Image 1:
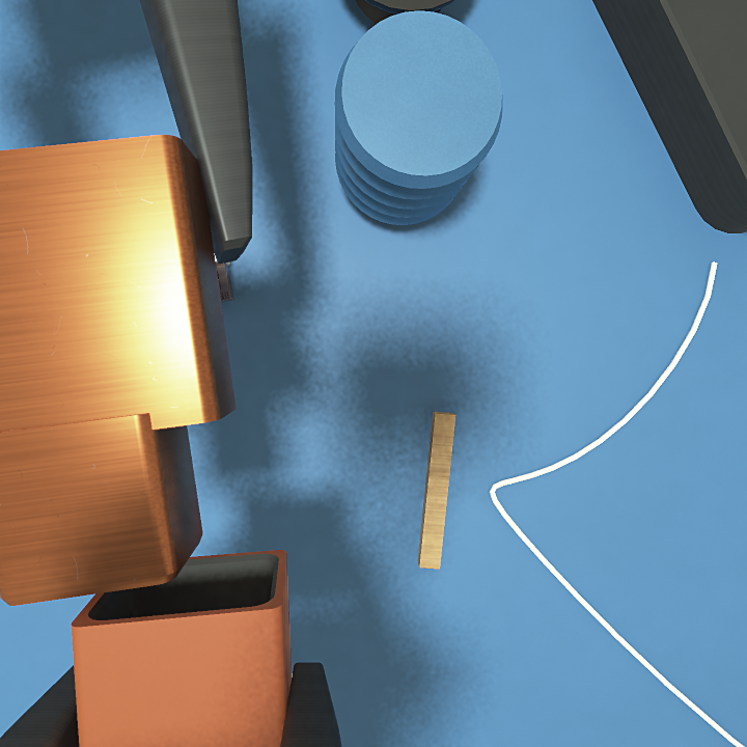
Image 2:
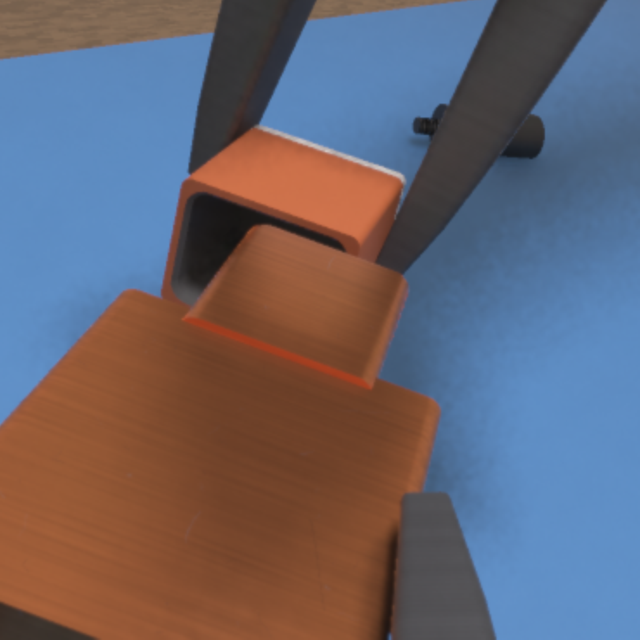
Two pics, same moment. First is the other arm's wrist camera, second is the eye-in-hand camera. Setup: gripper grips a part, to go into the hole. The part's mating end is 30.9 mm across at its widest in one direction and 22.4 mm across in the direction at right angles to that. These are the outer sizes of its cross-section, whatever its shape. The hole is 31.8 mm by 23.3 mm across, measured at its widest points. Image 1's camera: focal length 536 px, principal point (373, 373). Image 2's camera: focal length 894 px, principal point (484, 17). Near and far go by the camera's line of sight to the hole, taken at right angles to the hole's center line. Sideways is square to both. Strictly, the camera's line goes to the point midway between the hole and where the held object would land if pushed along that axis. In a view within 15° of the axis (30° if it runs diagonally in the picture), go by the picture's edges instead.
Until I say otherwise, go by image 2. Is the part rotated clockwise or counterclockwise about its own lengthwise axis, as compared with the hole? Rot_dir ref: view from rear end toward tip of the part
Clockwise
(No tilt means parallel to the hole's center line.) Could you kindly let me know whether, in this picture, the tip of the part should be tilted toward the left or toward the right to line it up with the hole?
The tip should be tilted toward the right.
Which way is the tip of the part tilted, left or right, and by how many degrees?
Left, 5 degrees
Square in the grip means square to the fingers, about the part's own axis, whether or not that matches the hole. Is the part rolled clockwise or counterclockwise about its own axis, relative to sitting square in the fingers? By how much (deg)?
Clockwise, 19°
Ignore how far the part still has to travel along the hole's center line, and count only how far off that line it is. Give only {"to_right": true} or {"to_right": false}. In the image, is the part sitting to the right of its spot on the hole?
{"to_right": true}
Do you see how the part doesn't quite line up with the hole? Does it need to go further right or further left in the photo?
It needs to go further left.
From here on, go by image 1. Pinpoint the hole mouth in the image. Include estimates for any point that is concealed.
(193, 582)
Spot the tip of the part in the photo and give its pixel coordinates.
(112, 569)
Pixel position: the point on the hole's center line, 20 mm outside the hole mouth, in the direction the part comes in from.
(188, 486)
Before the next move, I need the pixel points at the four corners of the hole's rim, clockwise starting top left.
(130, 566), (275, 554), (268, 602), (88, 619)
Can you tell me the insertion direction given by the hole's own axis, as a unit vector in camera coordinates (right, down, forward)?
[0.03, 1.00, 0.06]
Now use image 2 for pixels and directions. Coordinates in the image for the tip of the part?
(317, 297)
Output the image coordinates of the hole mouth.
(257, 271)
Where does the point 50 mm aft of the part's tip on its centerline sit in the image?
(206, 509)
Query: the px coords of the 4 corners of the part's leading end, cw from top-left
(257, 220), (409, 276), (376, 370), (229, 316)
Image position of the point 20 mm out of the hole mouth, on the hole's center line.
(205, 329)
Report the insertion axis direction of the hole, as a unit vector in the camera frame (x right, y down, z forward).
[0.20, -0.22, 0.95]
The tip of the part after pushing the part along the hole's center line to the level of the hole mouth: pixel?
(328, 282)
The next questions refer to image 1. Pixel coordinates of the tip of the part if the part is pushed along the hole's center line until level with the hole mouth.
(114, 596)
